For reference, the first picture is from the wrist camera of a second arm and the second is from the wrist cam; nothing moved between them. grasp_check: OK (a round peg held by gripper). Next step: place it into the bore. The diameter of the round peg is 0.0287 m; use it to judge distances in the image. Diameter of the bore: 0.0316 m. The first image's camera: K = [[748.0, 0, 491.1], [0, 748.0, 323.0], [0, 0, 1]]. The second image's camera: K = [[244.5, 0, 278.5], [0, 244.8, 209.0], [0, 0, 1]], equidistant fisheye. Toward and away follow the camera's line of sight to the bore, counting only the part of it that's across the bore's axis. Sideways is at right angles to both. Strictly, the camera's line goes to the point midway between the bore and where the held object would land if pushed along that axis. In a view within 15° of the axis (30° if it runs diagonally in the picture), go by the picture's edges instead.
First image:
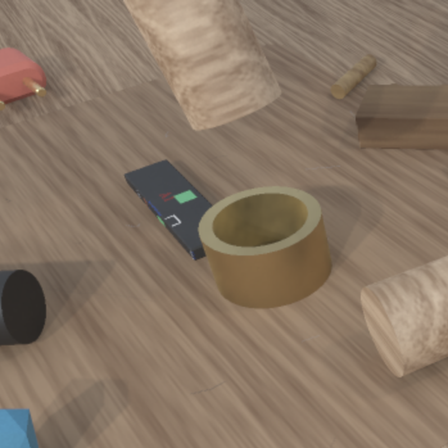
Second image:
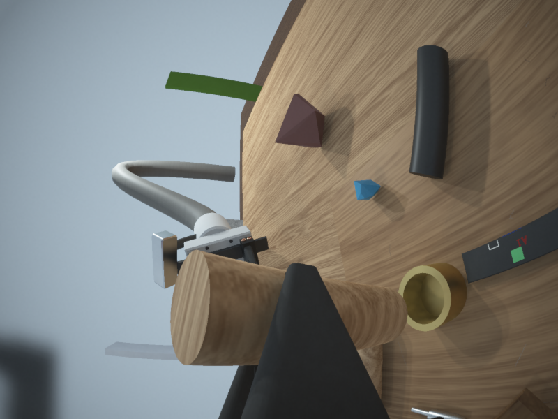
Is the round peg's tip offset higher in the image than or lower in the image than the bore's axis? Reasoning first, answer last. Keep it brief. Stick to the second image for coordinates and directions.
Tip at (381, 315), bore at (422, 298)
Gap along the axis ≈ 38.3 mm
Pushed straight in, it lands at (424, 302)
Its miss has a component of 4.1 px toward the bottom of the picture
Scale that way ≈ 1.63 px/mm
Offset = 4.1 / 1.63 = 2.5 mm
Answer: lower
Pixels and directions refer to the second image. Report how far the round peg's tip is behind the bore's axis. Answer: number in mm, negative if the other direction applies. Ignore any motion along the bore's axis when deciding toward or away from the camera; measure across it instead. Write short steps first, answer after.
The second image: tip at (381, 315), bore at (422, 298)
The first image: tip at (237, 109), bore at (260, 218)
Let g be the gap along the axis, d the offset away from the second image's camera, and s the offset downward in the second image
s ≈ 2.5 mm
In the second image it looks 21.7 mm out along the axis: 0.59 g + 0.81 d - 0.01 s = 21.7
In the first image it looks 33.2 mm out along the axis: 0.84 g - 0.5 d + 0.21 s = 33.2
Solving: g = 38.3 mm, d = -1.1 mm
Answer: -1.1
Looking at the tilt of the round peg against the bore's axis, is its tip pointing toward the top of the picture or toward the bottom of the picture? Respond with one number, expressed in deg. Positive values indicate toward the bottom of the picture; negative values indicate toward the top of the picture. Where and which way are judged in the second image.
5
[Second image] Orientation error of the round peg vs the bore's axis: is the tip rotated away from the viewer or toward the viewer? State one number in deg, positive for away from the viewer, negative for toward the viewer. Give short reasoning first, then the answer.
If it were straight, the round peg would be seen about 46° from end-on
It's seen about 28° from end-on
Its back end leans 46 - 28 = 18° toward the viewer, so its tip points away from the viewer
Answer: 18
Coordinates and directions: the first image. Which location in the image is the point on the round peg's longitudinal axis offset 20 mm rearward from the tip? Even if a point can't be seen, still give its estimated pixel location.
(204, 43)
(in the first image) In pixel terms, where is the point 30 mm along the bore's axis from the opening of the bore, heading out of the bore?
(238, 138)
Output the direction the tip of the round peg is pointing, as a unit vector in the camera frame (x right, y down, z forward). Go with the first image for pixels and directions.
[0.30, 0.80, 0.51]
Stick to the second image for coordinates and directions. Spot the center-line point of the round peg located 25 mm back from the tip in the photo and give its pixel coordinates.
(353, 316)
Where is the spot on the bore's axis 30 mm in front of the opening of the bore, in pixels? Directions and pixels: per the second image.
(390, 308)
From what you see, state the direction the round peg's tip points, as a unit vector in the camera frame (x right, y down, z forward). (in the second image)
[0.77, 0.30, 0.56]
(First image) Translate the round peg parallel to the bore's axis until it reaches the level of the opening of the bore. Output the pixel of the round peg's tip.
(265, 214)
